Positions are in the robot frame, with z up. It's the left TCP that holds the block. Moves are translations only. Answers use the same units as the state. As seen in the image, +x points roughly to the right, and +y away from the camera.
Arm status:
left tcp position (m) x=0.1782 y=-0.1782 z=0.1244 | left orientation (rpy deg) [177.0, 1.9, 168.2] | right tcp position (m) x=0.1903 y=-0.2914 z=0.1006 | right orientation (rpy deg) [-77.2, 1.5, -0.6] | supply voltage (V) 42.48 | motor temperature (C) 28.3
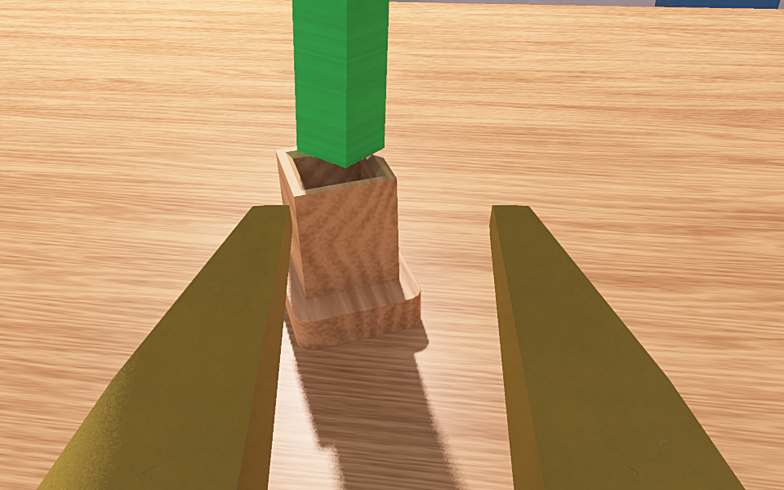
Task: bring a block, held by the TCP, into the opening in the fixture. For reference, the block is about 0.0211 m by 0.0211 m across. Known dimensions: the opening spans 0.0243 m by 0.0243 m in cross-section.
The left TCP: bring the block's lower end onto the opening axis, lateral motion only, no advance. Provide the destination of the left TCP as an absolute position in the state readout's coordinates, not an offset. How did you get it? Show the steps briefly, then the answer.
Now at x=0.1782 y=-0.1782 z=0.1244
Move by x=-0.0025 y=-0.0029 z=0.0000
x: 0.1782 - 0.0025 = 0.1757
y: -0.1782 - 0.0029 = -0.1811
z: 0.1244 + 0.0000 = 0.1244
Answer: x=0.1757 y=-0.1811 z=0.1244
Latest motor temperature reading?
28.3 C
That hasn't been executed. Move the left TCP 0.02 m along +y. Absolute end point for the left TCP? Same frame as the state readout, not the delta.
x=0.1782 y=-0.1582 z=0.1244
